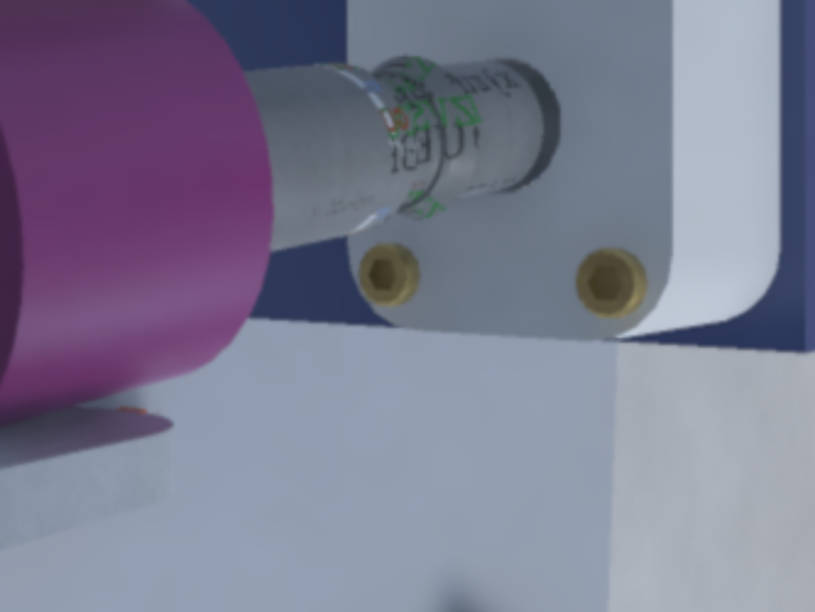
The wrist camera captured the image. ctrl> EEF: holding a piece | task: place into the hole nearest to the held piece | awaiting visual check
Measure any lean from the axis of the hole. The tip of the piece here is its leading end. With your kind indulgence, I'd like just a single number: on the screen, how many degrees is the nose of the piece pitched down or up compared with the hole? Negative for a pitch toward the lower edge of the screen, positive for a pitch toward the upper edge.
+8°

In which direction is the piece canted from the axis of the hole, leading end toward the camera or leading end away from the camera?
Toward

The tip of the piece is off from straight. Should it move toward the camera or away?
away
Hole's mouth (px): (499, 125)
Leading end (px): (490, 125)
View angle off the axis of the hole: 29°
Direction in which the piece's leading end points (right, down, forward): [0.70, -0.12, 0.70]
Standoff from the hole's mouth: 1.8 mm
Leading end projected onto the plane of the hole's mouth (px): (499, 126)
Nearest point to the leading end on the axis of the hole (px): (489, 125)
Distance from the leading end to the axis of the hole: 0.0 mm
